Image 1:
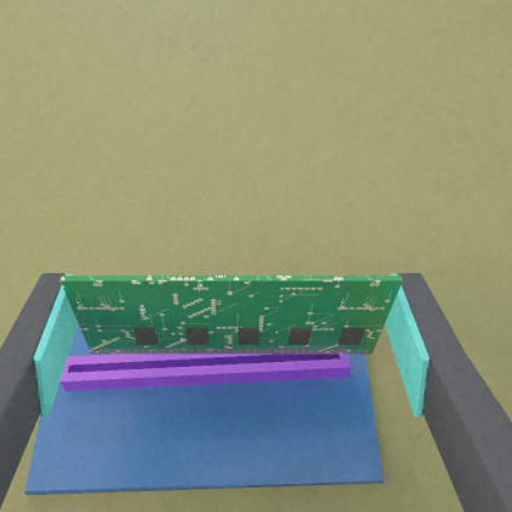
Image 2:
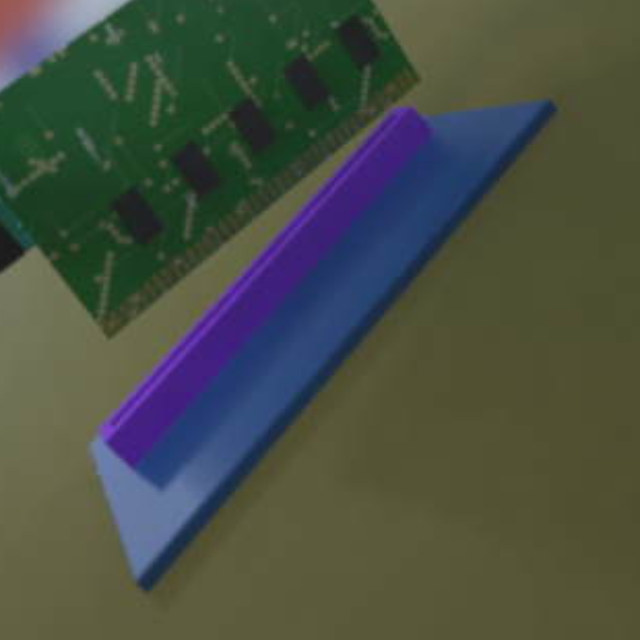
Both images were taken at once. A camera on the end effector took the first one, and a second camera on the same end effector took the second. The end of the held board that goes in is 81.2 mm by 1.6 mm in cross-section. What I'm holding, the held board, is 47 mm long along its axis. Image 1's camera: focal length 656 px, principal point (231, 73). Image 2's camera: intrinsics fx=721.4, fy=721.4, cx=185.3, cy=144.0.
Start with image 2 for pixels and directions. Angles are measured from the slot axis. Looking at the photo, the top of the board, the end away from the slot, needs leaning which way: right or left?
left
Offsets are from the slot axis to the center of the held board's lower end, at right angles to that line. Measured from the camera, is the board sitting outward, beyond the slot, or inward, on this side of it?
Outward
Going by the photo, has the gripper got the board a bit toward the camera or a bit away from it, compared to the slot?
A bit away from the camera, 2 mm.
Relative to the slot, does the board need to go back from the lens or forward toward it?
Forward toward the lens, 2 mm.
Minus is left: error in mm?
10 mm
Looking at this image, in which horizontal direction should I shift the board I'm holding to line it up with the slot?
To the left.
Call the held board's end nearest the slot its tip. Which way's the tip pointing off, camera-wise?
Away from the camera.
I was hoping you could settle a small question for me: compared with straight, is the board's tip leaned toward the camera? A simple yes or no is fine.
No
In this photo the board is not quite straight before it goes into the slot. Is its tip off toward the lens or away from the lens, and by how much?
Away from the lens, 2.6°
